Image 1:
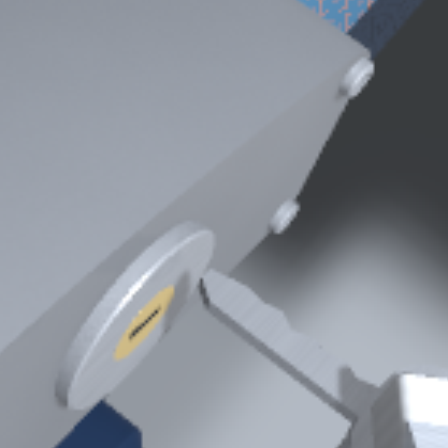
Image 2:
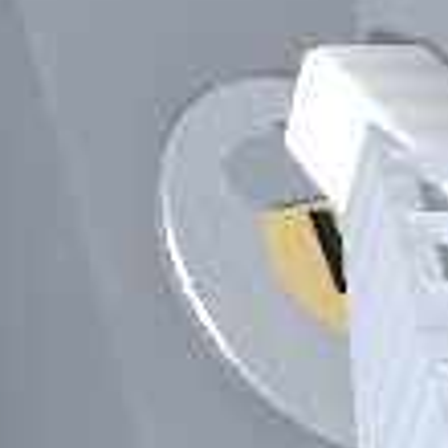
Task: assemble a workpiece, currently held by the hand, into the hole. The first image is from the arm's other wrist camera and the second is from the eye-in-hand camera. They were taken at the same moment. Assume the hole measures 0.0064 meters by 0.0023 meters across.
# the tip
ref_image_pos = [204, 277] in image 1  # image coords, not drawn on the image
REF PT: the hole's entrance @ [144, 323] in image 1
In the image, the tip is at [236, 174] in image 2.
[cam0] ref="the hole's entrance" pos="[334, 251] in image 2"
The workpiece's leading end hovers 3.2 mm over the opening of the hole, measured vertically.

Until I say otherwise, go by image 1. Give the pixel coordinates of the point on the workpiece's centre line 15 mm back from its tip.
[298, 350]
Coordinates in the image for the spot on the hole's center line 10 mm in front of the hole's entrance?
[204, 370]
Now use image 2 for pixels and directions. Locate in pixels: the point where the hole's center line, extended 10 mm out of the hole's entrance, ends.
[403, 239]
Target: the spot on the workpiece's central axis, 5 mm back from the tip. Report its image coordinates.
[265, 166]
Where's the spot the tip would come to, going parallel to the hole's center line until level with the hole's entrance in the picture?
[219, 179]
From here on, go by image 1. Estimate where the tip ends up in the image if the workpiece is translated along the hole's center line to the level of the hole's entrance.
[184, 262]
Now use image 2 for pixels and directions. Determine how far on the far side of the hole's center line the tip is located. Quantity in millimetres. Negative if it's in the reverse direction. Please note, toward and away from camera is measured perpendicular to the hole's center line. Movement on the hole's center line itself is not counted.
-7
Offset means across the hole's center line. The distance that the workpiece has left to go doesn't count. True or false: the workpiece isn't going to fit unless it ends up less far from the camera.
False
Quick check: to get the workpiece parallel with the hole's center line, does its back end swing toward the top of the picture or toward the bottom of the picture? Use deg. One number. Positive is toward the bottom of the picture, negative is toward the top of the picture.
0
